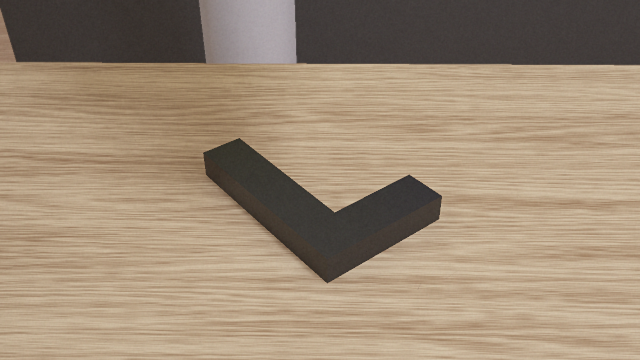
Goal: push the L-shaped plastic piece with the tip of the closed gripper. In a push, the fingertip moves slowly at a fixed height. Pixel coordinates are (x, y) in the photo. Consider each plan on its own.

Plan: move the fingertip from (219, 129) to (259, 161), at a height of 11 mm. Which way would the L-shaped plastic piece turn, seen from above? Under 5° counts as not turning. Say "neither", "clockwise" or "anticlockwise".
neither

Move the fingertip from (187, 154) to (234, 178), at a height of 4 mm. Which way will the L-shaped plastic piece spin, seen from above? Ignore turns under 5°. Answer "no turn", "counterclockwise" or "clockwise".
no turn

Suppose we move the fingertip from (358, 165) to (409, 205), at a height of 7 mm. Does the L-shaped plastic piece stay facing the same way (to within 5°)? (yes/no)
no

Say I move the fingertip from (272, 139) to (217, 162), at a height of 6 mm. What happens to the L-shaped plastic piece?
It slides, and turns counterclockwise by about 15° (seen from above).

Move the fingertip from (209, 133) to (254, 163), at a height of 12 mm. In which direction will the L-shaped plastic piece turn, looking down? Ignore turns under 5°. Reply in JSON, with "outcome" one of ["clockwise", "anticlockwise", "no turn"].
{"outcome": "no turn"}

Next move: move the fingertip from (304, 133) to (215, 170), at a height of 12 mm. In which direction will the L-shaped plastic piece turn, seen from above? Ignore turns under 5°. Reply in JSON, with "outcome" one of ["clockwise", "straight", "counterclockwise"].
{"outcome": "counterclockwise"}

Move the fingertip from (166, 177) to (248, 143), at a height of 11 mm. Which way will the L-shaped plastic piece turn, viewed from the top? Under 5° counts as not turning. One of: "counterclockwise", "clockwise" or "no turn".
clockwise

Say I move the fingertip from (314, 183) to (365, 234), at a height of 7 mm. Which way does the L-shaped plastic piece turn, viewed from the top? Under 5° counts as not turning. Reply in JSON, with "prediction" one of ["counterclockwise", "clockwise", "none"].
{"prediction": "clockwise"}

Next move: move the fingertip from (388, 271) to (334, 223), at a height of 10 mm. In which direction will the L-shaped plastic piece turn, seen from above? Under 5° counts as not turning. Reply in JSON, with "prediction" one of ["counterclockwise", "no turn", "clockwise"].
{"prediction": "no turn"}
